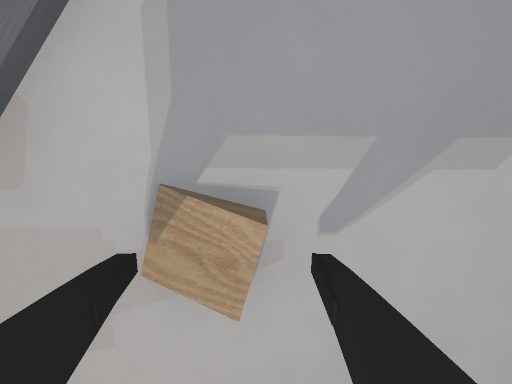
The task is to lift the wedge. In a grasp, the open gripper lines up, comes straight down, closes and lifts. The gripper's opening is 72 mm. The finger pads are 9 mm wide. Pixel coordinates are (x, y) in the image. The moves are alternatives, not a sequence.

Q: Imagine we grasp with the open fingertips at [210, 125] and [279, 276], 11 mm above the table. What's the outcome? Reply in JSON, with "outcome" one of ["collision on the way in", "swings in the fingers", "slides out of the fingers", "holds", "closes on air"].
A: {"outcome": "slides out of the fingers"}

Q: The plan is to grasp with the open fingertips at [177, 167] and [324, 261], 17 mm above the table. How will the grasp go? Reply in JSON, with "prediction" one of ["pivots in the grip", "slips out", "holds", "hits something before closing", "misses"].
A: {"prediction": "slips out"}
